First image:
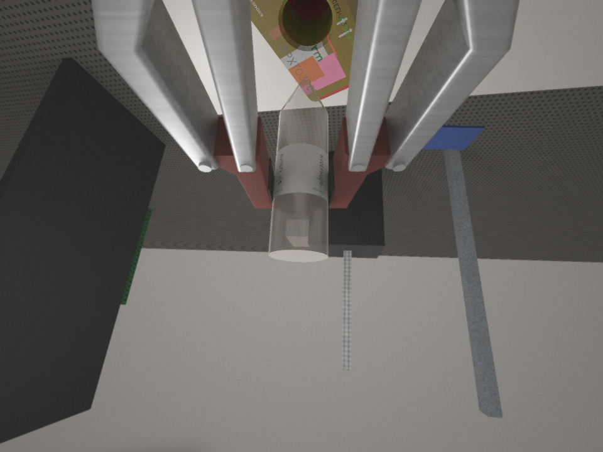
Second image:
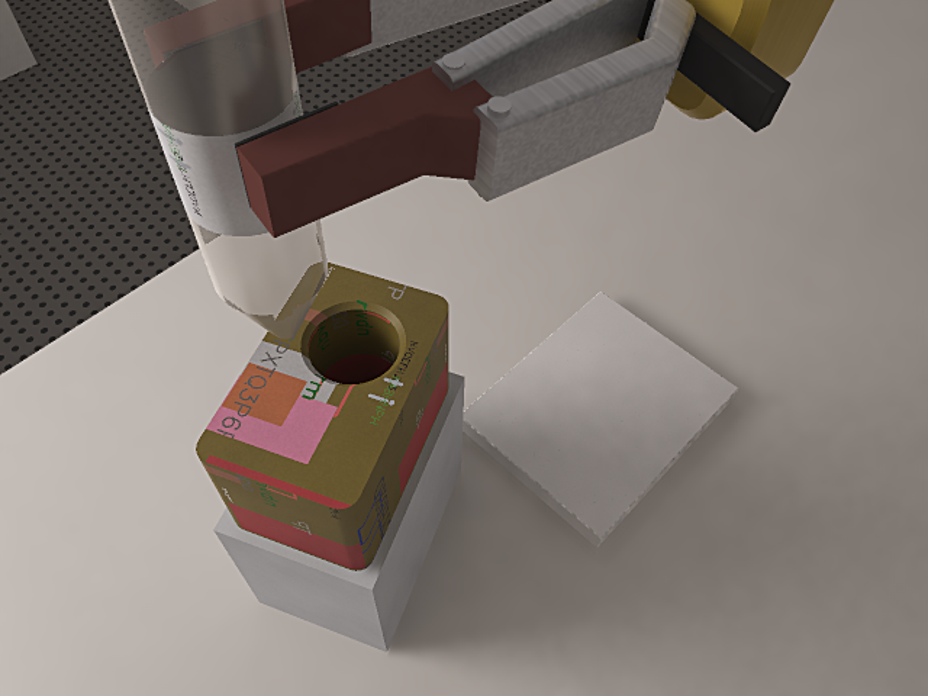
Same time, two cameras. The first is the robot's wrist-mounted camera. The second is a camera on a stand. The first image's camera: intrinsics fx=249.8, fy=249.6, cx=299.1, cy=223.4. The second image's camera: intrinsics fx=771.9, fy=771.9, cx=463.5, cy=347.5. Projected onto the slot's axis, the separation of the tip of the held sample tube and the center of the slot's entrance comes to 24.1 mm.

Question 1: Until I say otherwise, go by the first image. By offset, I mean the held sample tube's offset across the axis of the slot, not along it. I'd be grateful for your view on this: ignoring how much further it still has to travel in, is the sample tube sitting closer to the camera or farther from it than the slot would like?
farther
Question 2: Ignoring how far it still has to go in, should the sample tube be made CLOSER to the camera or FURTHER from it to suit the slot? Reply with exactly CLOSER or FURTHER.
CLOSER
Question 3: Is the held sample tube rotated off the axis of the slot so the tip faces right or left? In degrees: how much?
2° left
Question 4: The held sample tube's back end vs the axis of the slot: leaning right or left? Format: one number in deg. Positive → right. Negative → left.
+2
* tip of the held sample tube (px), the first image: x=305, y=84
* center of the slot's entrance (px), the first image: x=307, y=23
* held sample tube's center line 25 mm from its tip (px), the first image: x=303, y=116
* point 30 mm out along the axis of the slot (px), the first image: x=303, y=61
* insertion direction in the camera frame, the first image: [0.07, -0.94, 0.32]
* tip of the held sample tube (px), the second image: x=285, y=328
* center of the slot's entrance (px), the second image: x=353, y=342
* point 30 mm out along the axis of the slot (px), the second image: x=343, y=280
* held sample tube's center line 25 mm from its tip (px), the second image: x=270, y=271
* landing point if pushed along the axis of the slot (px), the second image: x=299, y=375
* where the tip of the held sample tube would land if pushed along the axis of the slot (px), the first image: x=307, y=56
